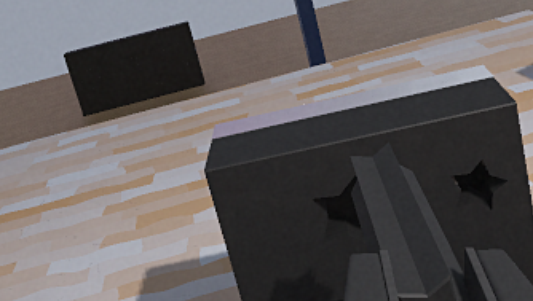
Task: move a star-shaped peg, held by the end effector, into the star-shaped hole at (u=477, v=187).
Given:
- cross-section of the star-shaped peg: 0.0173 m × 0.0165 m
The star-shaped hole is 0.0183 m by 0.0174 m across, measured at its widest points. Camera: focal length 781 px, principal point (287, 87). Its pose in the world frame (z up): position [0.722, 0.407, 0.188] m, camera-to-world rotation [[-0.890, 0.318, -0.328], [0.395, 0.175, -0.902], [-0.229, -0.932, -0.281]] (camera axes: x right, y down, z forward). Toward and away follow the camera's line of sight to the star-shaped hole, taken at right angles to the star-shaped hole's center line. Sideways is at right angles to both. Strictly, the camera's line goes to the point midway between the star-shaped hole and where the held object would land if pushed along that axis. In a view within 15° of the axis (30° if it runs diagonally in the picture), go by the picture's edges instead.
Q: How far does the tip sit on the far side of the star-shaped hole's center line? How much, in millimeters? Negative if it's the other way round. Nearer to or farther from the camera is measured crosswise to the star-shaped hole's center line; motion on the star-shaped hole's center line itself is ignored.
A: -33
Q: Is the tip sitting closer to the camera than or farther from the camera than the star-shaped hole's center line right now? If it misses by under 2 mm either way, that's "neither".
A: Closer
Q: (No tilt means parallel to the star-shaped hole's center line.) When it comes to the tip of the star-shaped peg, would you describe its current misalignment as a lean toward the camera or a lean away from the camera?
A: Toward
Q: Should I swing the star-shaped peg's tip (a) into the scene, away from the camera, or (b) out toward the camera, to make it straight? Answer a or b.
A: a
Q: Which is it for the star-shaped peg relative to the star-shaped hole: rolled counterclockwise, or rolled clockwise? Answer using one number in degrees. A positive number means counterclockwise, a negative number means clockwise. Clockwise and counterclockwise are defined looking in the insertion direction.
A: -11
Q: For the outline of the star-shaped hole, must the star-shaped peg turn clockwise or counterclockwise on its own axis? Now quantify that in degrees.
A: Counterclockwise, 11 deg
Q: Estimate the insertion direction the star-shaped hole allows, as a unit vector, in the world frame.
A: [-0.41, -0.91, 0.00]
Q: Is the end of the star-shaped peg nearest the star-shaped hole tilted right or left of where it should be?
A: left
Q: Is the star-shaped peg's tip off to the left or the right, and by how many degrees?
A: The left, 2°
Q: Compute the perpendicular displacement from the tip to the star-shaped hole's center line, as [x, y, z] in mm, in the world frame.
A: [-27.8, 12.3, -27.0]
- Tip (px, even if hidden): (378, 172)
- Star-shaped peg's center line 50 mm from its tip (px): (417, 272)
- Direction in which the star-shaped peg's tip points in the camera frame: [-0.05, -0.31, 0.95]
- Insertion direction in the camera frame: [0.00, -0.29, 0.96]
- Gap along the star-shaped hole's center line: 34 mm
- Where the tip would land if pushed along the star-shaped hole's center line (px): (365, 129)
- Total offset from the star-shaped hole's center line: 41 mm
